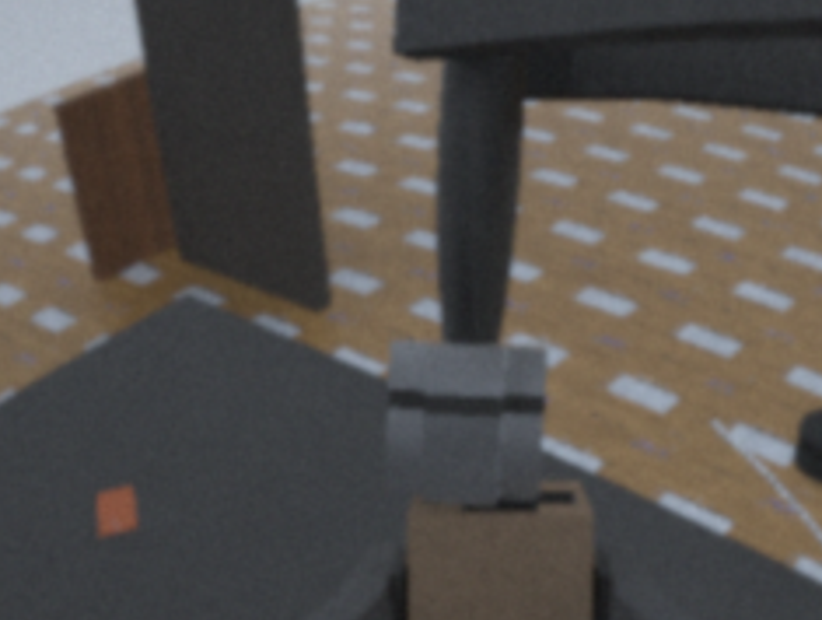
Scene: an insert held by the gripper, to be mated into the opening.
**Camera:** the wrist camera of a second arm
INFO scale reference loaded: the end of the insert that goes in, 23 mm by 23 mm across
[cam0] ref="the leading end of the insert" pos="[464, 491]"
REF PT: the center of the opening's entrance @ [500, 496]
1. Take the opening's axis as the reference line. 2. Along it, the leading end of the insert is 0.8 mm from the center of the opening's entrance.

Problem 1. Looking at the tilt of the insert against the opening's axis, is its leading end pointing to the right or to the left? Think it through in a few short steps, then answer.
Leading end at [464, 491]
50 mm back along its center line: [479, 163]
If it were straight, that would be at [463, 162]
The difference has a component of 16.3 px to the right
At about 6.75 px/mm, that's 16.3 / 6.75 = 2.4 mm
Its back end leans asin(2.4 / 50) = 3° that way, so its leading end points to the left
=> Left
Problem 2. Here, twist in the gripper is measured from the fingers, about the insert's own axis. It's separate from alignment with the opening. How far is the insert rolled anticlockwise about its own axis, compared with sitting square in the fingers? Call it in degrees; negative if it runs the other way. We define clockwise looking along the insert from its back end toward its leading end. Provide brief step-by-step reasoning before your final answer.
Across its leading end, its midline runs from [394, 487] to [535, 495]
Square in the fingers, that would run from [403, 483] to [529, 499]
So it's rolled about 23° anticlockwise
=> 23
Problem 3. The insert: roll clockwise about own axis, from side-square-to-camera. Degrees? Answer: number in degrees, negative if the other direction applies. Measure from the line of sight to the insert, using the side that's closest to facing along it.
4
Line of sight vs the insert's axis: 80°
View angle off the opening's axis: 79°
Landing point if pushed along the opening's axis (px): [464, 496]
